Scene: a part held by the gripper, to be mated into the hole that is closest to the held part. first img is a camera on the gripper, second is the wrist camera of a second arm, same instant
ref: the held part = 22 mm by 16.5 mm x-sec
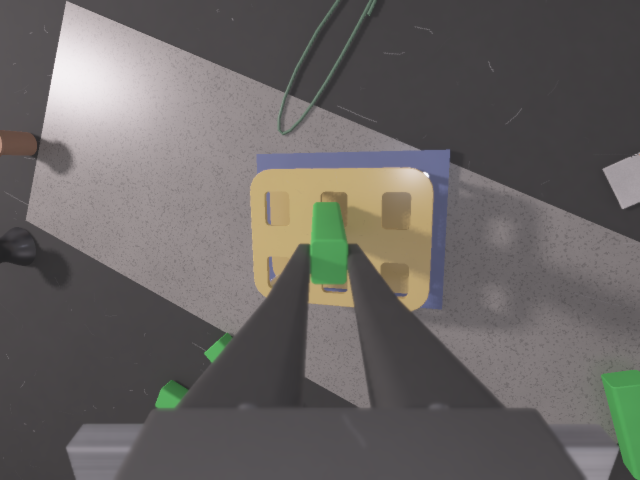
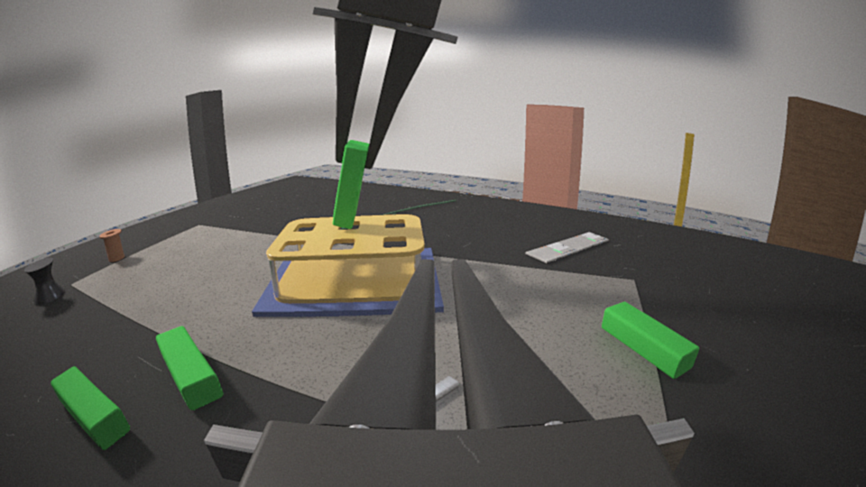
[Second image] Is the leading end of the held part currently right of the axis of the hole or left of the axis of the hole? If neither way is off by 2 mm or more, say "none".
Left
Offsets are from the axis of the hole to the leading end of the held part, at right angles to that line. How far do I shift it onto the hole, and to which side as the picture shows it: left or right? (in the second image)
4.5 mm to the right
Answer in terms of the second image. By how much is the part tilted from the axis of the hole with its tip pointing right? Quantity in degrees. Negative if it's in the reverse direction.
-13
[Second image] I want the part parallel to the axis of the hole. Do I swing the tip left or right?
Right
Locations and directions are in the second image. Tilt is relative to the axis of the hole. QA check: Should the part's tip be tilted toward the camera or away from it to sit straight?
The tip should be tilted 11° toward the camera.
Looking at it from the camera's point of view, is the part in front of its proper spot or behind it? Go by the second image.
front
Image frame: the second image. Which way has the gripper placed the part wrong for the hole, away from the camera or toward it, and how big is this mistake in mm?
Toward the camera, 4.5 mm.
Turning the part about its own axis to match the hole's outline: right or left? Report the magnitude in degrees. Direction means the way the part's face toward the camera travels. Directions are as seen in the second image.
Right, 2°
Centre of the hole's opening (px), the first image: x=333, y=209
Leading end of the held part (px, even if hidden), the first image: x=326, y=218
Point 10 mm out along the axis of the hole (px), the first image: x=330, y=211
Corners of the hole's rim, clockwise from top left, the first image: x=320, y=191, x=347, y=191, x=347, y=228, x=320, y=227
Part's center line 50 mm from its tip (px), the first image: x=328, y=249
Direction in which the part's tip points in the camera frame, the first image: [0.00, -0.32, 0.95]
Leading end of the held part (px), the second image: x=343, y=221
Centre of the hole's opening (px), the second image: x=349, y=225
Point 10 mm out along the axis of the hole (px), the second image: x=348, y=213
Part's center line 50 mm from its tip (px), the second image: x=354, y=164
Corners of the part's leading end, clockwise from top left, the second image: x=336, y=214, x=354, y=218, x=350, y=229, x=332, y=225
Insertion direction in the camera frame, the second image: [0.01, 0.93, 0.36]
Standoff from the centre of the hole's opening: 5.0 mm
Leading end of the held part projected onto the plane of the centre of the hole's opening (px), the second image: x=344, y=227
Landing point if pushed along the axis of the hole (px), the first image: x=328, y=217
